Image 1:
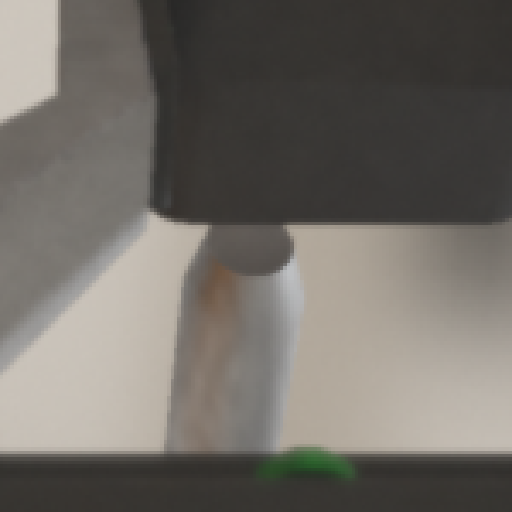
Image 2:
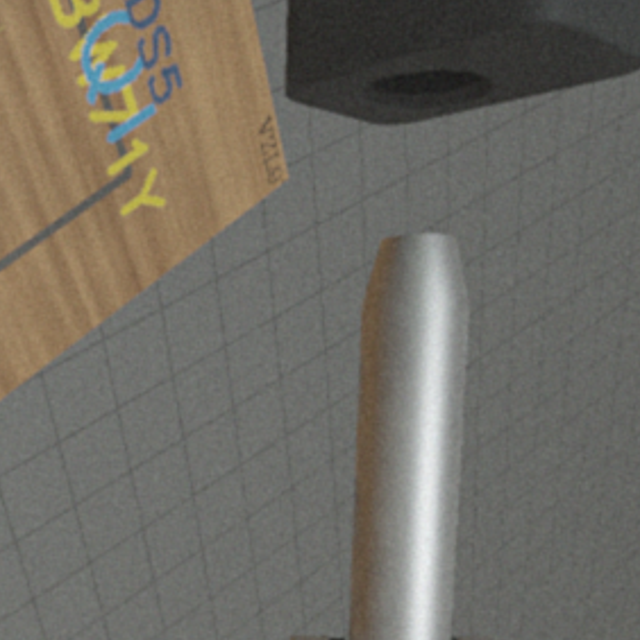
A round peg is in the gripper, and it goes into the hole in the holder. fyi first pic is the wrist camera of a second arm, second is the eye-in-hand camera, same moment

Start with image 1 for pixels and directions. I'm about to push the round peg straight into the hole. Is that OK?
Yes. It's lined up and straight, so push it straight in.
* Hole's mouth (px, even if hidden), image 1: (268, 125)
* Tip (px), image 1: (250, 242)
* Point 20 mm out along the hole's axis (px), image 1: (247, 262)
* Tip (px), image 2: (417, 239)
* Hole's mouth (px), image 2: (424, 91)
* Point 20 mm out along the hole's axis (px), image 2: (416, 267)
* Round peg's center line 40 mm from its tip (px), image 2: (402, 567)
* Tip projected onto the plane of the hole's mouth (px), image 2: (424, 91)
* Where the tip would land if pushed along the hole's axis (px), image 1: (267, 125)
